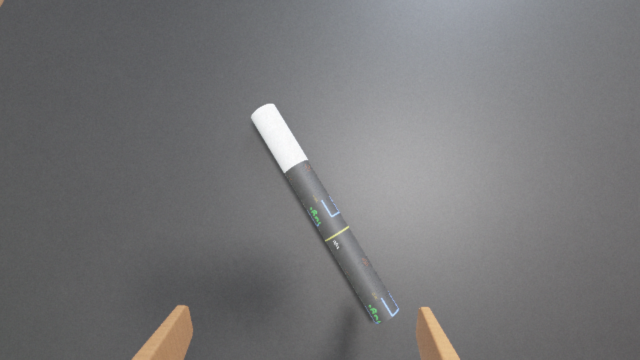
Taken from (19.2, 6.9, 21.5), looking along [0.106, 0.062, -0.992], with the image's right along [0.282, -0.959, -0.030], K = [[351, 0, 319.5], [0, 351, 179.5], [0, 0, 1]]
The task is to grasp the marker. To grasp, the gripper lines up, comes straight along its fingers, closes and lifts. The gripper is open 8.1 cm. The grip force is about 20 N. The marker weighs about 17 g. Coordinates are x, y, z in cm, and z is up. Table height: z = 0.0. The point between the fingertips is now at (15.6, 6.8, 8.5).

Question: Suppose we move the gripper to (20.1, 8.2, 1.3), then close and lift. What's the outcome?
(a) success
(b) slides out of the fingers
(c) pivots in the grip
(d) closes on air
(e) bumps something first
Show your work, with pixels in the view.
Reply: Open fingertips: (241, 201) and (381, 200)
Their height above the table: 1.3 cm
Way in: clear.
The fingers overlap it by 0.8 cm from their tips.
They meet a corner or a slope.
That's too steep for friction to hold.
Answer: b
